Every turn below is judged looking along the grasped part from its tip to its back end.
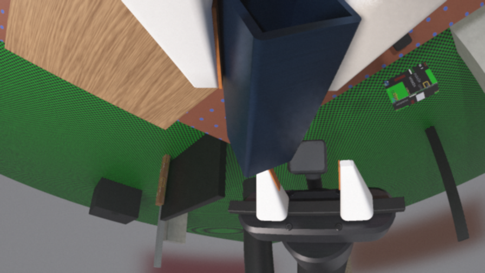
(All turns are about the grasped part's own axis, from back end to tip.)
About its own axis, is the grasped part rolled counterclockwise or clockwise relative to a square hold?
Clockwise

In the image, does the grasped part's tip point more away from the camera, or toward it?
Away

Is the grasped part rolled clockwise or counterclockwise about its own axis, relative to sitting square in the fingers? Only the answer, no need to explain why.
Clockwise
